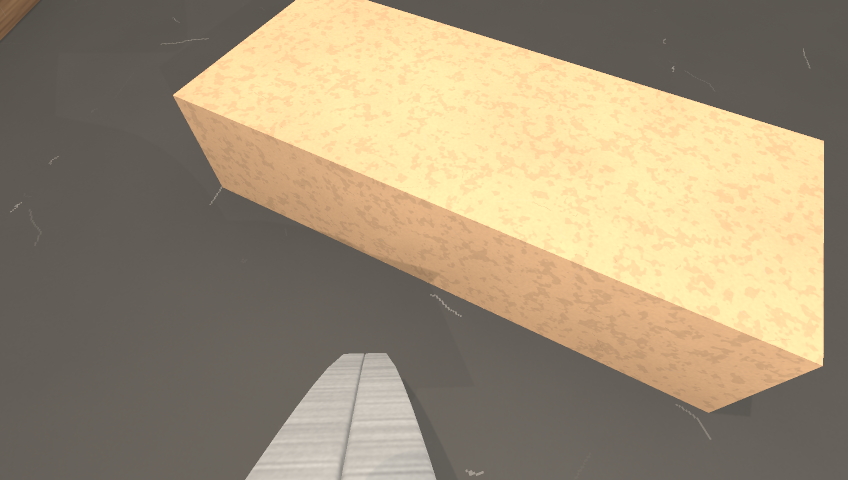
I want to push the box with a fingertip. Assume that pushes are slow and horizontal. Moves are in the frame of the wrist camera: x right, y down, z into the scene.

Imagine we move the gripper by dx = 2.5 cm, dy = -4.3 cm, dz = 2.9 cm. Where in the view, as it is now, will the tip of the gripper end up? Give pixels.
[460, 205]

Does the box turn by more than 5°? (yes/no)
no
